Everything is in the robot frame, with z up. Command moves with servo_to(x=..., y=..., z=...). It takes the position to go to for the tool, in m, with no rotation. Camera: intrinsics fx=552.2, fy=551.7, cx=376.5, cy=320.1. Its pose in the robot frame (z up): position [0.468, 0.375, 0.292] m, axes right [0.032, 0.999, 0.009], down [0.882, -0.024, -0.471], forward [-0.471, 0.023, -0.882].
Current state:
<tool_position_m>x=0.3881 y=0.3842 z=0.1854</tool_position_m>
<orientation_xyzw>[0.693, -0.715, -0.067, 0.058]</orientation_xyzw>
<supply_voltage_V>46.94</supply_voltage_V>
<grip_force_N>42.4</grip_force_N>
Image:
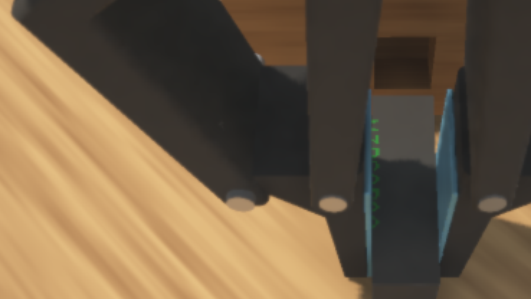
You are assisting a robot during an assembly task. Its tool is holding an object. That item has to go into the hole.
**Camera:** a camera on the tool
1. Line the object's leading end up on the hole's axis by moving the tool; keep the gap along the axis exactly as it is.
servo_to(x=0.3881, y=0.3851, z=0.1890)
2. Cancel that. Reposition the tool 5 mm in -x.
servo_to(x=0.3831, y=0.3842, z=0.1854)
